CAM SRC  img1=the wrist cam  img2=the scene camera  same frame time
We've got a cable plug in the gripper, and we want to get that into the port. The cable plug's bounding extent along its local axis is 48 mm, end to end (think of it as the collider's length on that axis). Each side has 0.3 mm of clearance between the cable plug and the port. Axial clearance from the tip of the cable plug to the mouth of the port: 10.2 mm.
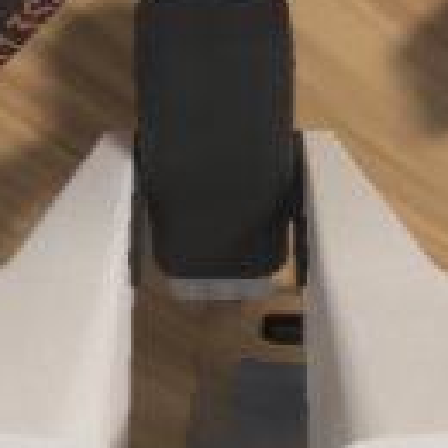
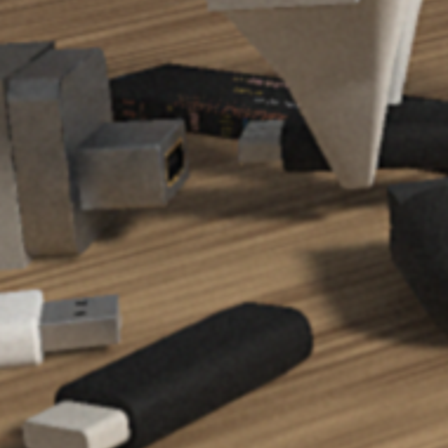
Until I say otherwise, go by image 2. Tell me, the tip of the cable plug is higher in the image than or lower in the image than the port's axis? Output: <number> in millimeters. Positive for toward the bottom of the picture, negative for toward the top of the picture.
-3.0
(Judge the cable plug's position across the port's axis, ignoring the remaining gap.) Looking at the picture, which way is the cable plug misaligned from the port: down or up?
Up
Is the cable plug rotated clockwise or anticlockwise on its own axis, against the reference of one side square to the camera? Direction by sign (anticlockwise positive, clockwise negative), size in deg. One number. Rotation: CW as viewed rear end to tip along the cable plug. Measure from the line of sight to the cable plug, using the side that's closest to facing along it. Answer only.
19
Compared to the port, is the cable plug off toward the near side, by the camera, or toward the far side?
Toward the far side, 10.9 mm.
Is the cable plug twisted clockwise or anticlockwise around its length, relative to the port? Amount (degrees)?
5 deg anticlockwise
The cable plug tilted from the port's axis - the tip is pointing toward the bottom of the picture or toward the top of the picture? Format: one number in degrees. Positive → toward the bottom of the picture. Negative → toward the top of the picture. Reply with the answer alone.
0
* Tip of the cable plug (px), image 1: (221, 285)
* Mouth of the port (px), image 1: (310, 329)
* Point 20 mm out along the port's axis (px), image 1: (318, 245)
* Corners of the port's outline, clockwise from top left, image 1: (262, 310), (360, 314), (360, 347), (259, 343)
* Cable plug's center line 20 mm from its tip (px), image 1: (218, 189)
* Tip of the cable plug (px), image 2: (244, 142)
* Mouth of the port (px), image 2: (175, 162)
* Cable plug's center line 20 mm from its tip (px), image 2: (353, 137)
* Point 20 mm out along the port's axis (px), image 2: (285, 157)
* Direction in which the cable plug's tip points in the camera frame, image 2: [-0.99, 0.05, 0.12]
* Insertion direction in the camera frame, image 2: [-0.99, 0.05, 0.14]
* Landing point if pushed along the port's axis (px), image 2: (189, 144)
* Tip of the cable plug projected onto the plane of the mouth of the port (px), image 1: (222, 325)
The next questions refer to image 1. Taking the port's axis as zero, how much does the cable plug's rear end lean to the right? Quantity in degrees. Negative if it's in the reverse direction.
-1
